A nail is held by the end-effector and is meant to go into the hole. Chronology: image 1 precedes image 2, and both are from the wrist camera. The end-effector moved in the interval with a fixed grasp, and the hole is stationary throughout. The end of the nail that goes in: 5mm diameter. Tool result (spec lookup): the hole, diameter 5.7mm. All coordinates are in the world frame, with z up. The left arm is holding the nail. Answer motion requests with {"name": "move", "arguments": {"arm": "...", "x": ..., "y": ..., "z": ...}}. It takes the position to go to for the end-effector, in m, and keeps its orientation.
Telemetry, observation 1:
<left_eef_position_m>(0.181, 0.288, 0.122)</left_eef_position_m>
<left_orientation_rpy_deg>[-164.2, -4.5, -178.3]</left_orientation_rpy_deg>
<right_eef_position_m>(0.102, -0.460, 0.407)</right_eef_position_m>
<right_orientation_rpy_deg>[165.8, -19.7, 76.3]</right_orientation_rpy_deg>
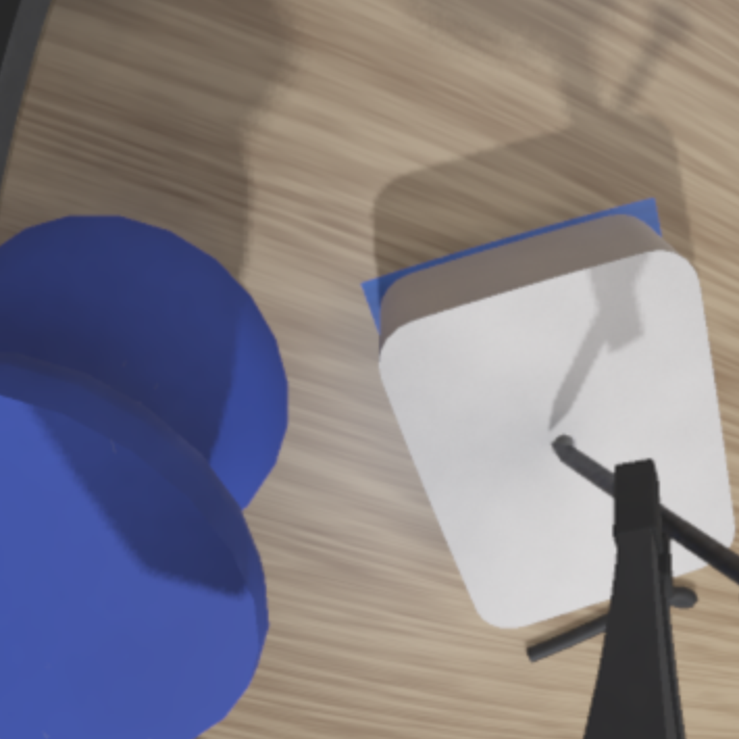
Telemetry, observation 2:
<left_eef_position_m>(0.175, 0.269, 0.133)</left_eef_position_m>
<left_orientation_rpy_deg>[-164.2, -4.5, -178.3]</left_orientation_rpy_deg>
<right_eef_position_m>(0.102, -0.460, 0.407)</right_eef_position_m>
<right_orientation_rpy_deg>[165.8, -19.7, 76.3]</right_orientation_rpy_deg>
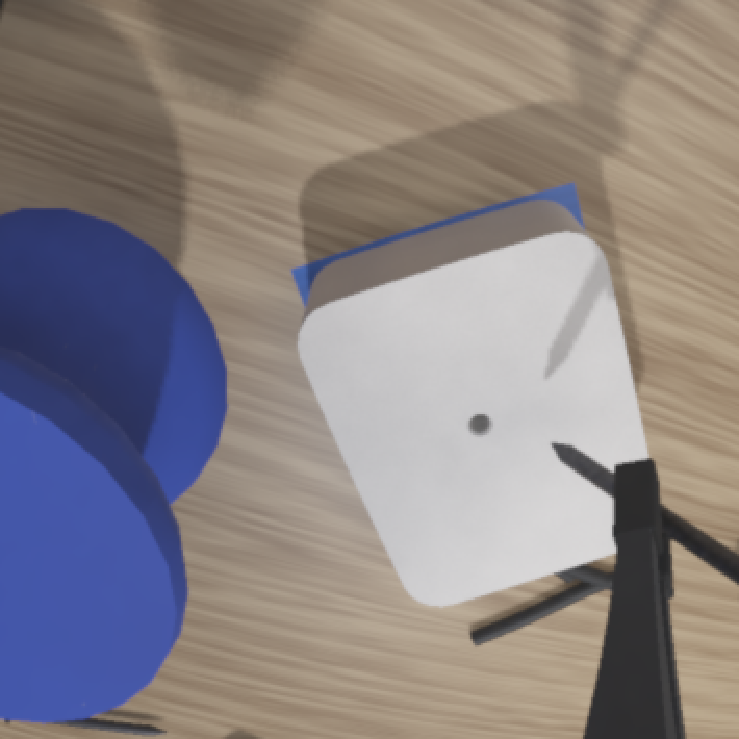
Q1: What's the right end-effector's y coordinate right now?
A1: -0.460
